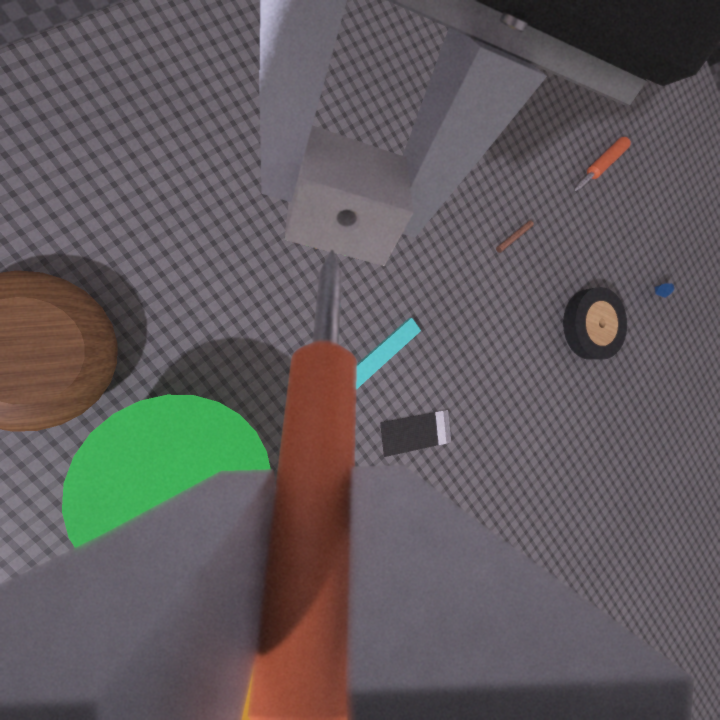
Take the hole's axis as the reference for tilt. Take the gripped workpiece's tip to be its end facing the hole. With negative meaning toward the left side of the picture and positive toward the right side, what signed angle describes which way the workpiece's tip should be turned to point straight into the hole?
-2°
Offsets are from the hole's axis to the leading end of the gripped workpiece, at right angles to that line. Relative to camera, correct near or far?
Far
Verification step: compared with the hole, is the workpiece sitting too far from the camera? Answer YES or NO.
NO
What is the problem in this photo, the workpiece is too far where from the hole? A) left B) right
A
